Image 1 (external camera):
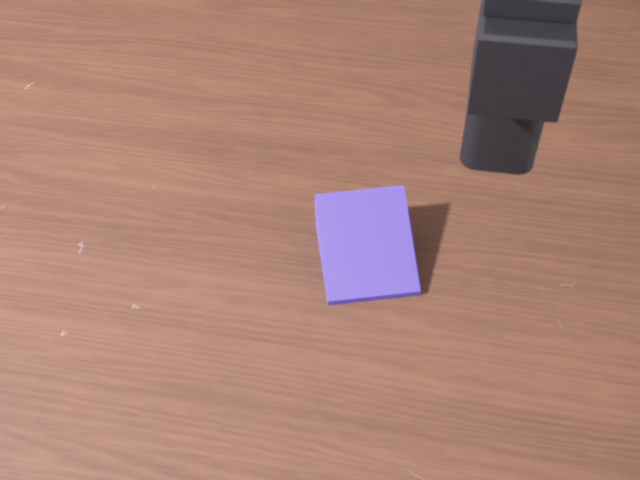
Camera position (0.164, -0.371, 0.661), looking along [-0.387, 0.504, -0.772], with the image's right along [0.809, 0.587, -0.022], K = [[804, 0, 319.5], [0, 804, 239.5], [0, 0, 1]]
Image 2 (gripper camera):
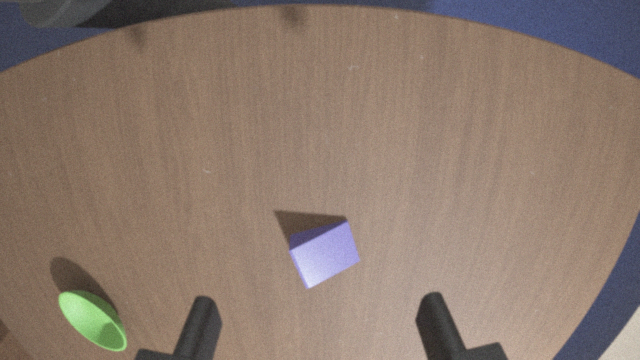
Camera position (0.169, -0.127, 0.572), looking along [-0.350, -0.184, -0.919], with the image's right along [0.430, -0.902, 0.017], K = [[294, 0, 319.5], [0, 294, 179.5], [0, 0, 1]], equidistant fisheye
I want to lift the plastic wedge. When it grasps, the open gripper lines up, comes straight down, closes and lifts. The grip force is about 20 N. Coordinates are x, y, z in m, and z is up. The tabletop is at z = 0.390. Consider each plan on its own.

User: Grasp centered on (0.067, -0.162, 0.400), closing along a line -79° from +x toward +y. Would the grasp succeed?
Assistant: No.

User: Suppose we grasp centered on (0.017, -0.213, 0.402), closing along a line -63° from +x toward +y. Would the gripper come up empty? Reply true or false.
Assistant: true
